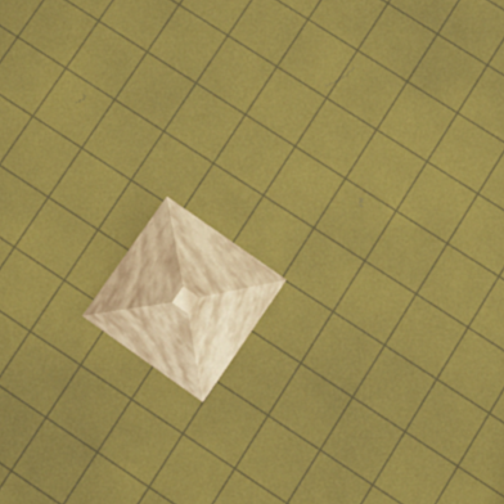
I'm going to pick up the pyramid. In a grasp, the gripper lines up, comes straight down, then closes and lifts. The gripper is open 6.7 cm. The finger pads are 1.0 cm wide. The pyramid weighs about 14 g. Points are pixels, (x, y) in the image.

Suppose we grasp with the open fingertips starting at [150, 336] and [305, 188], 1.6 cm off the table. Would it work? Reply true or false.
false
